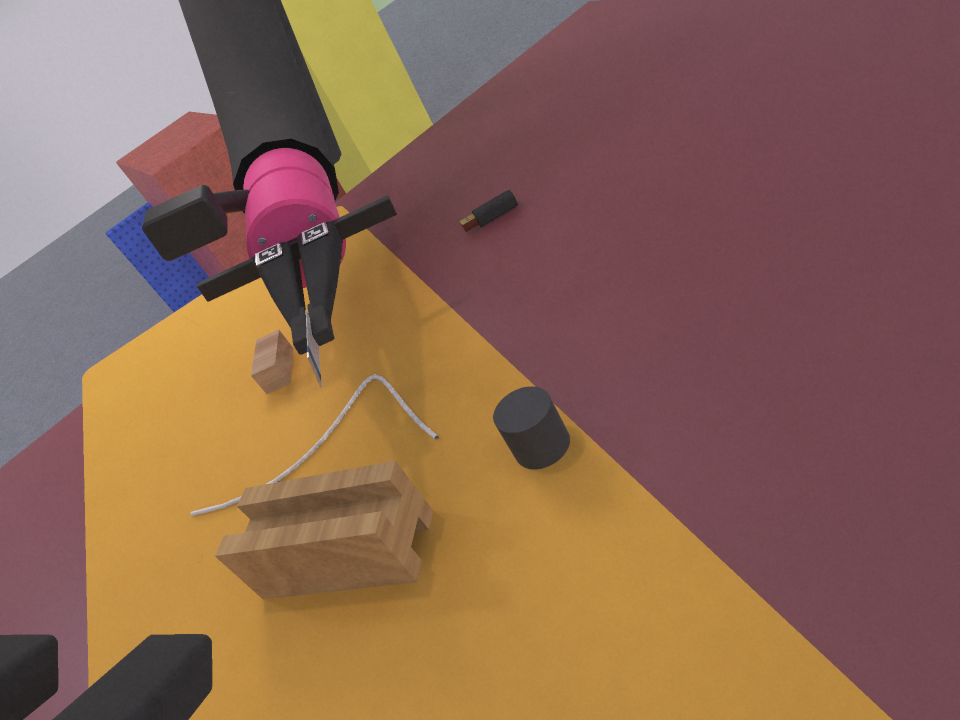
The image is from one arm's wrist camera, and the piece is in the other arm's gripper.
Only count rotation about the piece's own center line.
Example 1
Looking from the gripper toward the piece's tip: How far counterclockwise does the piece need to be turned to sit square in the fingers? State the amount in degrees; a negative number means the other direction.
-8

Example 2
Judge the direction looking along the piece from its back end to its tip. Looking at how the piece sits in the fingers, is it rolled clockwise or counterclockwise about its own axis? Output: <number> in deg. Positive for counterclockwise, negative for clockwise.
8

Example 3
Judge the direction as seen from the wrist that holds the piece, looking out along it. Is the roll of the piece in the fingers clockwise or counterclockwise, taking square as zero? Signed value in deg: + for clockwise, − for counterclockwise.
-8

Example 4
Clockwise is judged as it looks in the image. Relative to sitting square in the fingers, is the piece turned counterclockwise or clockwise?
Clockwise
